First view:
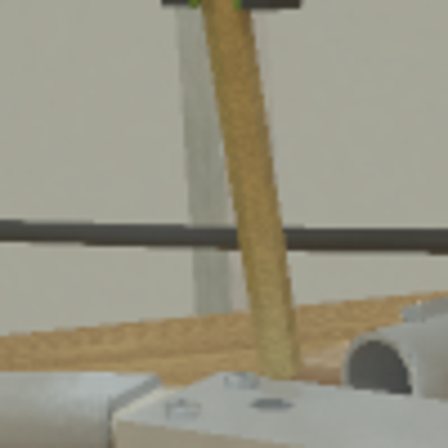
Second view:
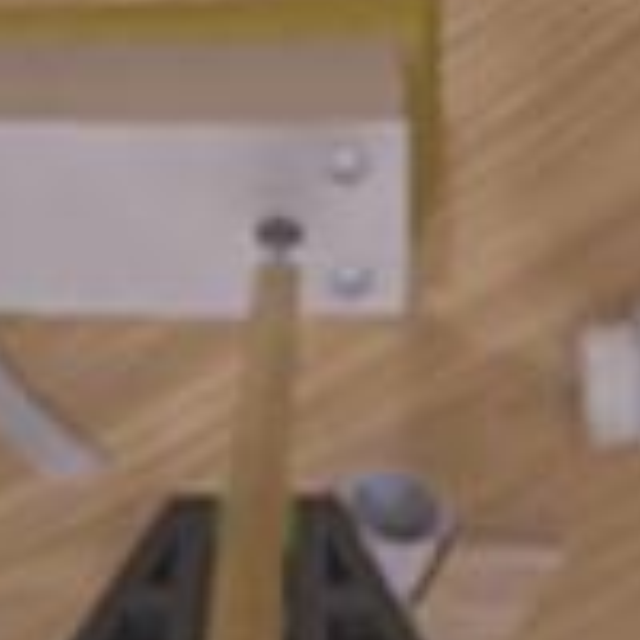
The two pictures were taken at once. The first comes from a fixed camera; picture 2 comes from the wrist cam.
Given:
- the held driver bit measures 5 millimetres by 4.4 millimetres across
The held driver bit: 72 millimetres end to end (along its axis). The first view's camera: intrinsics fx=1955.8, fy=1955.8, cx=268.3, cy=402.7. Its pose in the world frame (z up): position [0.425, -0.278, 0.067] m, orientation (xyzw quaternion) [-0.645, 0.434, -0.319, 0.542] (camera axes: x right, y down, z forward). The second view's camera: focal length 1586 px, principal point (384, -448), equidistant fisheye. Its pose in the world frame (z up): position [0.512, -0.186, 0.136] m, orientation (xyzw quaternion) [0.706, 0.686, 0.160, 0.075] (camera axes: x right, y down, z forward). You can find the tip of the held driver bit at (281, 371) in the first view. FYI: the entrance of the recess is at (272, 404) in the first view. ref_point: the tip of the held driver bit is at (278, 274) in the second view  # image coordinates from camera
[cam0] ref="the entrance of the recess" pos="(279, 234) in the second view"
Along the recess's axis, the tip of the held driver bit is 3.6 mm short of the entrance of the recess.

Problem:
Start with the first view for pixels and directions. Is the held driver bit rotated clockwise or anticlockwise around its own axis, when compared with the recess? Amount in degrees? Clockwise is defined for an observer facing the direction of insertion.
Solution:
Hard to tell from this view: somewhere between 14° clockwise and 24° anticlockwise. I'd look again from closer, or from another side.
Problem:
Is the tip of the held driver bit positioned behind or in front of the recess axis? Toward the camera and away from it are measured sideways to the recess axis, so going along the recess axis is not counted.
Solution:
Behind
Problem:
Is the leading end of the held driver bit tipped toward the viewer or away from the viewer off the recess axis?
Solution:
Away
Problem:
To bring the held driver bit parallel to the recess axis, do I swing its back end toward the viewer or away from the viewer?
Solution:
Away
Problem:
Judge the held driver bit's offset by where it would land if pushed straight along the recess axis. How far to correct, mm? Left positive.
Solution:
1.0 mm
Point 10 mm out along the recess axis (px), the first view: (274, 320)
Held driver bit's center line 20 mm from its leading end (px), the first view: (258, 221)
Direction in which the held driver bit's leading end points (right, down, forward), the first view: [0.13, 0.82, 0.55]
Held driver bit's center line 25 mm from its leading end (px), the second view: (267, 389)
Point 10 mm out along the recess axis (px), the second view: (277, 305)
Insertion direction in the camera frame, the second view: [-0.03, -0.33, 0.94]
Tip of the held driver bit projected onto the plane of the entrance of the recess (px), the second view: (279, 250)
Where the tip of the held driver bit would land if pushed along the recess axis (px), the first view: (281, 400)
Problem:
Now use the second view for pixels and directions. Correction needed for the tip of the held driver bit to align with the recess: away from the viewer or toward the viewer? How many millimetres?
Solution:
Toward, 2.3 mm
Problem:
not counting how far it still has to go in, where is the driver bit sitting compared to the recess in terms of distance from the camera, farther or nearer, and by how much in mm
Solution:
farther, 2.3 mm
